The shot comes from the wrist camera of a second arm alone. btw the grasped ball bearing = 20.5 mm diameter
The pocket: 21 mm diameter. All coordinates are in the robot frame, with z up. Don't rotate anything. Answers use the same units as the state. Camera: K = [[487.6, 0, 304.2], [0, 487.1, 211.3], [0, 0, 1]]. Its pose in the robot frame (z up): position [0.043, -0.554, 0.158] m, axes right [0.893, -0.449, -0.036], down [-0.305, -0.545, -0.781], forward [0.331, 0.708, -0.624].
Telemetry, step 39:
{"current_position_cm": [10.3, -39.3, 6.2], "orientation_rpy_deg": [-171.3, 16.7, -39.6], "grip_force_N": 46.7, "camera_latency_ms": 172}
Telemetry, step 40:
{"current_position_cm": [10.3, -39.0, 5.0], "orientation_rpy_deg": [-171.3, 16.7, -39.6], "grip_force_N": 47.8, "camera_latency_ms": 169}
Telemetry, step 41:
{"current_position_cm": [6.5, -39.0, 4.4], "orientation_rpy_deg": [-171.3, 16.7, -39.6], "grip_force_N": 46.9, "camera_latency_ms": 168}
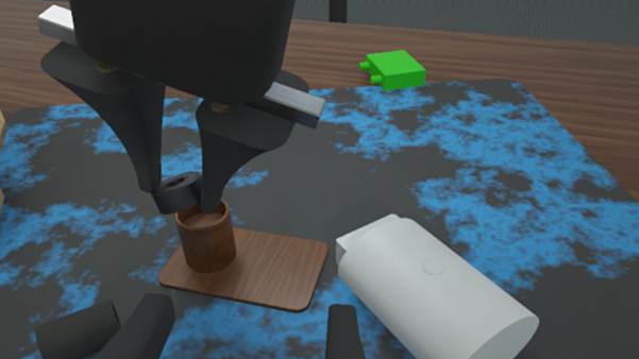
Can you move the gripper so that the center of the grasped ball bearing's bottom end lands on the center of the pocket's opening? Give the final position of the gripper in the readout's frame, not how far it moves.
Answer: [7.2, -38.3, 3.1]
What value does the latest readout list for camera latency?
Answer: 168 ms
